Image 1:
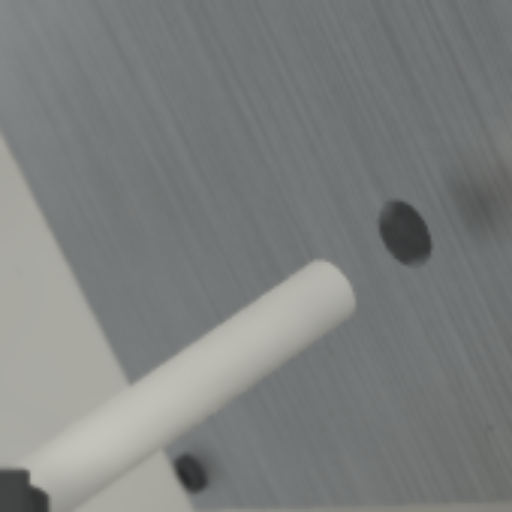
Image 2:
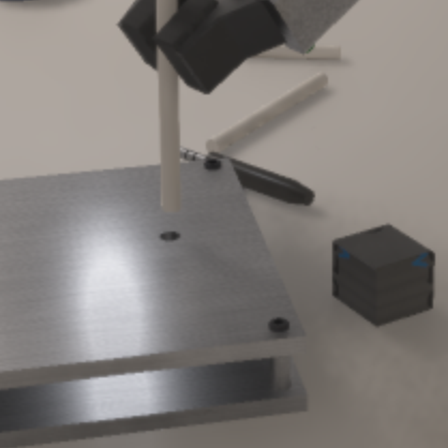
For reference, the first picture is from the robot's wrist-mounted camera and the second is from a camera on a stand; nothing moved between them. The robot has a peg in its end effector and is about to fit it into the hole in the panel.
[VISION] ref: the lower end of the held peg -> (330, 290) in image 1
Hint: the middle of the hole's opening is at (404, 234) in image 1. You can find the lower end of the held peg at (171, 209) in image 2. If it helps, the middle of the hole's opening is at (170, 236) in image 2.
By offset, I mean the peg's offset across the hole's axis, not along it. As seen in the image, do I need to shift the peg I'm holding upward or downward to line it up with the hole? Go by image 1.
upward
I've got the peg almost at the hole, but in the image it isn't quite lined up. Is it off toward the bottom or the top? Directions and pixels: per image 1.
bottom
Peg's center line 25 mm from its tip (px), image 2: (169, 113)
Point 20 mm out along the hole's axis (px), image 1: (198, 356)
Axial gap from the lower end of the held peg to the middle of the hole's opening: 7.7 mm
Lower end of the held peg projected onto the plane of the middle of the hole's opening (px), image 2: (173, 236)
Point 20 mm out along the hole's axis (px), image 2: (164, 163)
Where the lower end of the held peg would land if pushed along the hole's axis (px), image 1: (407, 244)
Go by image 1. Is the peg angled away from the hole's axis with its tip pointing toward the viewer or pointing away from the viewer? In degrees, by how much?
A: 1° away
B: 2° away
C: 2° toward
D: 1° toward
B
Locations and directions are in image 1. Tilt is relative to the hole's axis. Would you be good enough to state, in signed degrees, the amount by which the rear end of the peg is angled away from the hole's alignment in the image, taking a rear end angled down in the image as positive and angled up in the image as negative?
+4°
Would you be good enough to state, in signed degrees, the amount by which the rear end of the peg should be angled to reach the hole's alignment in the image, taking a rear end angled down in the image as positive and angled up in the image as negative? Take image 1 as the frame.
-4°
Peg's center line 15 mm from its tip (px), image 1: (182, 392)
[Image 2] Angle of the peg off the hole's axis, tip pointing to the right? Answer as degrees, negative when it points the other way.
-3
